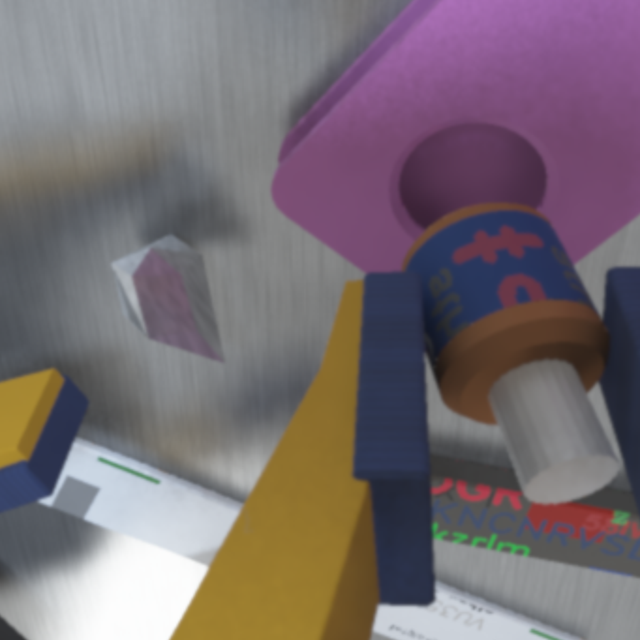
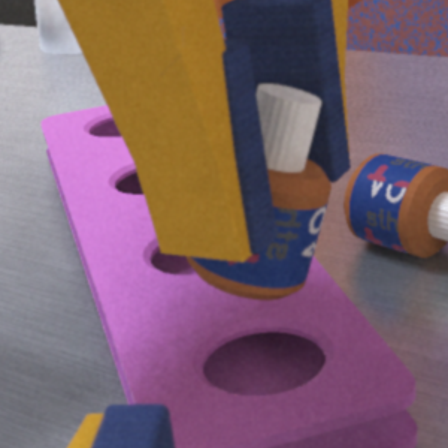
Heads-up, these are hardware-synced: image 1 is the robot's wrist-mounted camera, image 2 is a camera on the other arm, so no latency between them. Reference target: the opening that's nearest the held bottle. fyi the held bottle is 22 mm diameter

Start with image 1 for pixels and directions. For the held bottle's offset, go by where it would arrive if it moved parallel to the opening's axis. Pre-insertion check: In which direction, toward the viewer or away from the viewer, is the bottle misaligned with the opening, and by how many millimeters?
Toward the viewer, 1.6 mm

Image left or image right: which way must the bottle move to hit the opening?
Image right

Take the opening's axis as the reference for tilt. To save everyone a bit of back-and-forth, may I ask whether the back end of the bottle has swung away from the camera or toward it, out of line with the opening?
Away

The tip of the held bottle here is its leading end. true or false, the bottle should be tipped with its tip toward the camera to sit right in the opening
false

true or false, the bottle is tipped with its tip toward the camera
true

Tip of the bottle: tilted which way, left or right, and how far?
12° to the left

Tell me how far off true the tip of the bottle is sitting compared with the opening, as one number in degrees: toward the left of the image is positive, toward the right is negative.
12°
